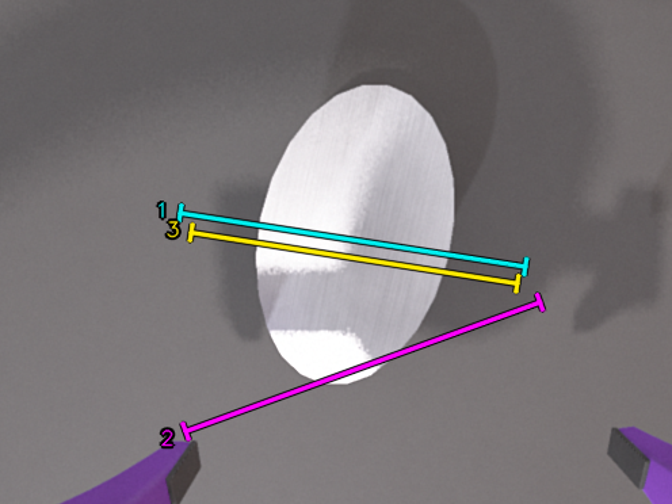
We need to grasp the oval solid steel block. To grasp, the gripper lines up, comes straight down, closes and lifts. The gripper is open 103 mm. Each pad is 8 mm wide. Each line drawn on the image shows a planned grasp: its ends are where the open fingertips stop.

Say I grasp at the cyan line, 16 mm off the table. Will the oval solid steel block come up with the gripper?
Yes.
